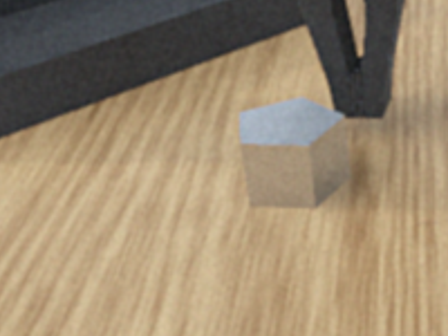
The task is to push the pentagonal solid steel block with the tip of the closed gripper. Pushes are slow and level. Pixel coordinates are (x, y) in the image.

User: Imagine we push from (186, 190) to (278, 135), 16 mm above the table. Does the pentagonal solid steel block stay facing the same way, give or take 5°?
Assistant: No
